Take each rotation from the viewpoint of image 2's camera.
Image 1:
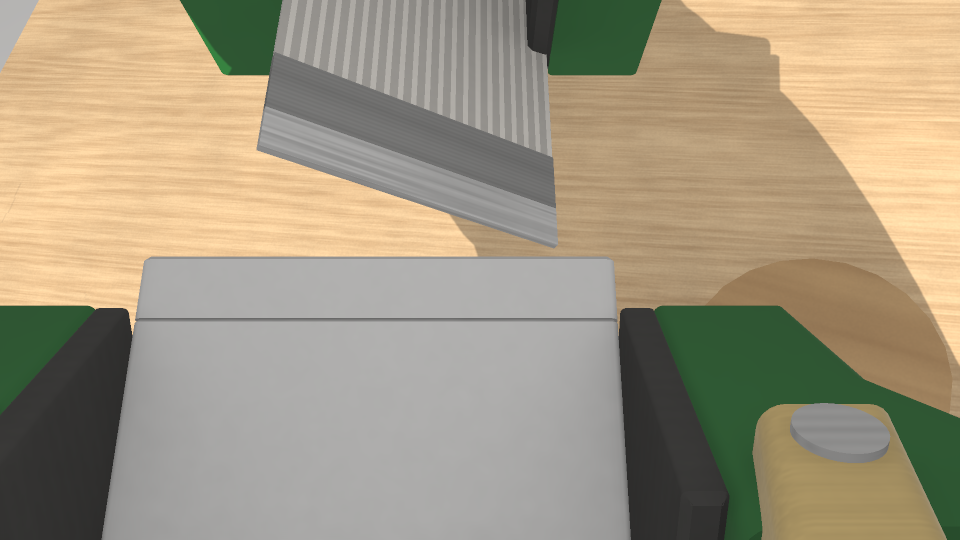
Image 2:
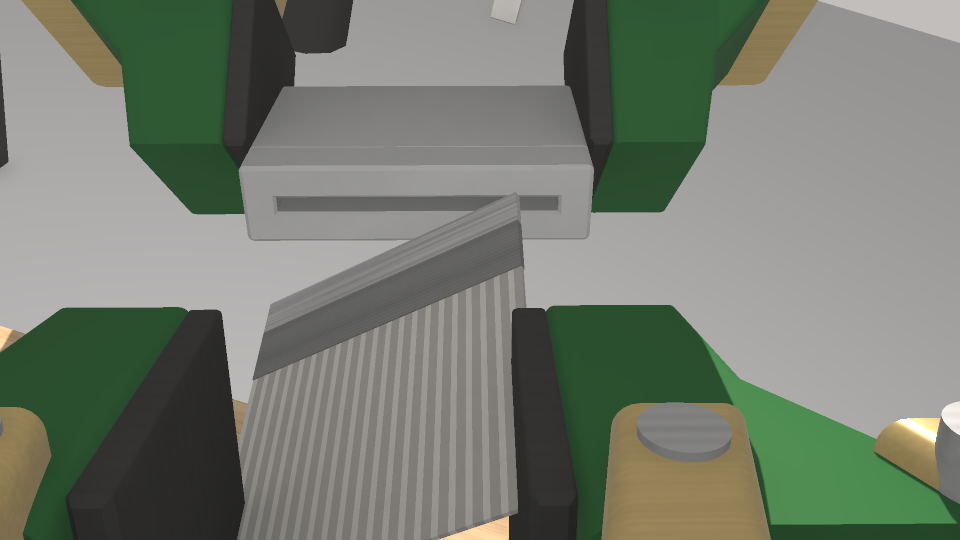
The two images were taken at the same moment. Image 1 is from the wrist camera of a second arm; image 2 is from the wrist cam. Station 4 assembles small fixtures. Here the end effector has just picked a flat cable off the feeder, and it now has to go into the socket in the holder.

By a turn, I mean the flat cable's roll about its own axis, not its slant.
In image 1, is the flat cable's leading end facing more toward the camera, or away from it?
toward

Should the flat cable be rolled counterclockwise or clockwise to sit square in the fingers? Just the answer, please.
clockwise

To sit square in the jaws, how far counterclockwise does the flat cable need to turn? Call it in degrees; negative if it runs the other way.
-29

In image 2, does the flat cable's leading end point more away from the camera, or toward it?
away
